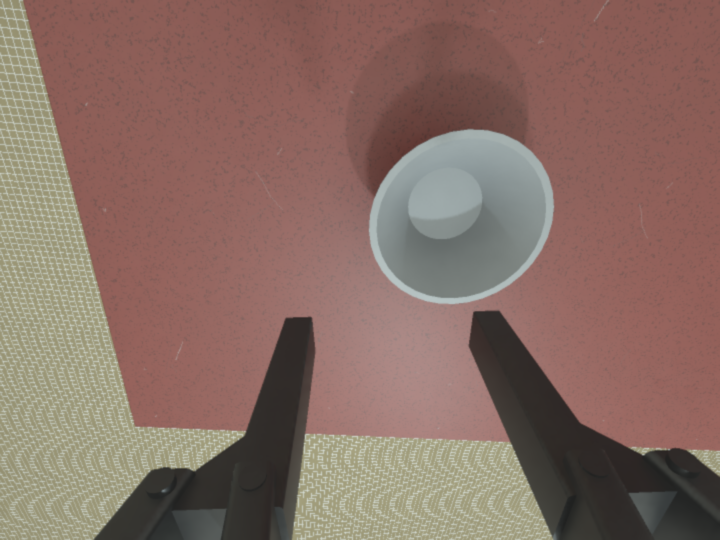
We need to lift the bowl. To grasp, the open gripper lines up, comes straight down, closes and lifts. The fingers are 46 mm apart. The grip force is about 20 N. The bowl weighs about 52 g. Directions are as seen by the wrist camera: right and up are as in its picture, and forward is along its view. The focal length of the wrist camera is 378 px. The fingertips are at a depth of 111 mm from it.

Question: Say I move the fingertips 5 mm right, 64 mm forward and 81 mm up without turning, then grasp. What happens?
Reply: A finger hits the bowl on the way in.

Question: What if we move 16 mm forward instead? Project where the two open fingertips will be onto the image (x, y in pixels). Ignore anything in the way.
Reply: [319, 326] and [456, 322]

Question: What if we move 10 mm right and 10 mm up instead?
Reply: [347, 300] and [503, 295]

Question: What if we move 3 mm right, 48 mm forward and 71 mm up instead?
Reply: [335, 145] and [445, 142]

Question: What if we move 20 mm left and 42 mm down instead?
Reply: [246, 479] and [403, 473]

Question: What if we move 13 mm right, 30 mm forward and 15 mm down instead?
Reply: [357, 362] and [480, 357]

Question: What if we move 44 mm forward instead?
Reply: [327, 316] and [439, 312]

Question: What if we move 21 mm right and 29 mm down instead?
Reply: [386, 435] and [542, 429]
